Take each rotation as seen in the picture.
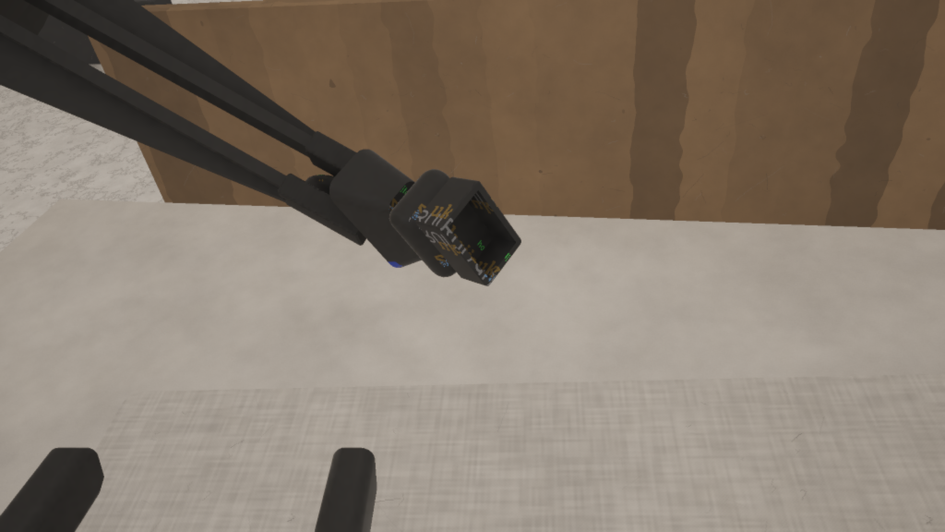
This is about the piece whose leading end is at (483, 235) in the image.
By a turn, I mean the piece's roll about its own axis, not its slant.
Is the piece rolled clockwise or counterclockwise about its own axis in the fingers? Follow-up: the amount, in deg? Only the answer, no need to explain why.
clockwise, 10 degrees
